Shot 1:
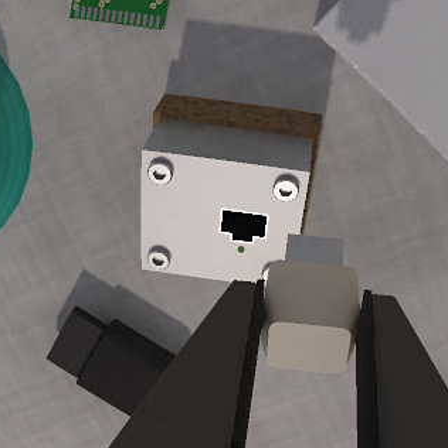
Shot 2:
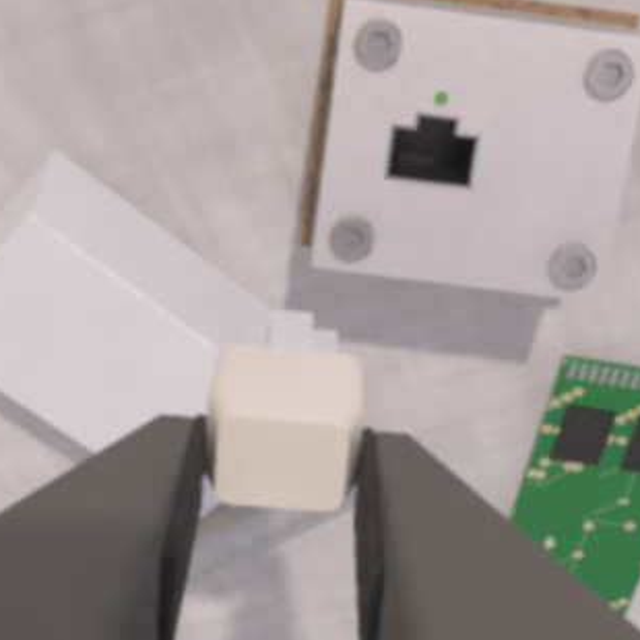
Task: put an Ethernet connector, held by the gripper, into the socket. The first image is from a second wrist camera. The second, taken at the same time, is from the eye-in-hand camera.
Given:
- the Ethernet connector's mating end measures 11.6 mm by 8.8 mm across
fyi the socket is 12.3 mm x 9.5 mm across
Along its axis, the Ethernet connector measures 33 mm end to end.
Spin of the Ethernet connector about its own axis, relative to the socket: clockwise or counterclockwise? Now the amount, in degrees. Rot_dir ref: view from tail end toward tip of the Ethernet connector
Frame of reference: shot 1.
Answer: Counterclockwise, 3°
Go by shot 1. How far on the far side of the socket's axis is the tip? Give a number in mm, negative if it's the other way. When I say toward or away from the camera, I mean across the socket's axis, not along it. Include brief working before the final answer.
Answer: Tip at [313, 249], socket at [243, 223]
Gap along the axis ≈ 36.8 mm
Pushed straight in, it lands at [318, 167]
Its miss has a component of 66.9 px to the near side
Scale that way ≈ 3.21 px/mm
Offset = 66.9 / 3.21 = 20.8 mm
=> -20.8
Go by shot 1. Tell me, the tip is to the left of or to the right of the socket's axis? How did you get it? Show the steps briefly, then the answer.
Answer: Tip at [313, 249], socket at [243, 223]
Gap along the axis ≈ 36.8 mm
Pushed straight in, it lands at [318, 167]
Its miss has a component of 65.9 px right
Scale that way ≈ 3.76 px/mm
Offset = 65.9 / 3.76 = 17.5 mm
=> Right
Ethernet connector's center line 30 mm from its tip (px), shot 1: [308, 337]
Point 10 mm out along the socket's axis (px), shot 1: [239, 244]
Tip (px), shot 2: [289, 350]
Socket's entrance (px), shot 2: [432, 157]
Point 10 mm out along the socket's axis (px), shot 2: [436, 169]
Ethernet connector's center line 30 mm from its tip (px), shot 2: [282, 452]
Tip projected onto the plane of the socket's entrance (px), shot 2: [295, 276]
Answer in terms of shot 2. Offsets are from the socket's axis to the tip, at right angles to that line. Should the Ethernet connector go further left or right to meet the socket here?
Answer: right
